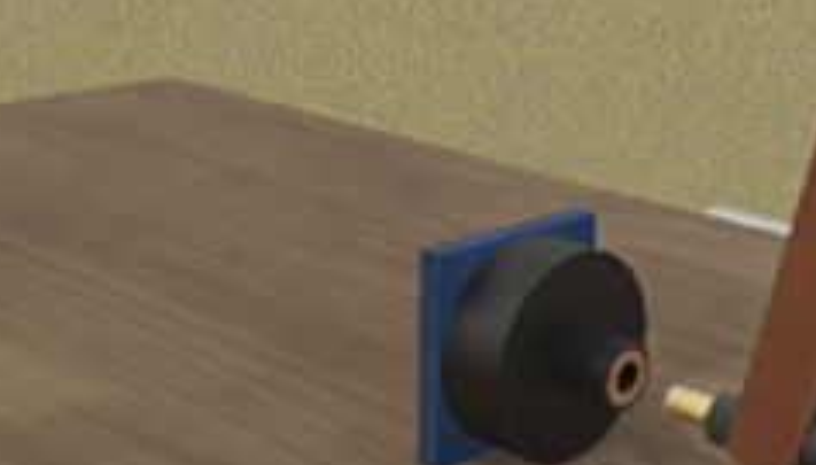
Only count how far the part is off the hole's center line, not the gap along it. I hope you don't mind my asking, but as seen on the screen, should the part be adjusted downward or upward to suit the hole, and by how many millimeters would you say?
Upward, 1.0 mm
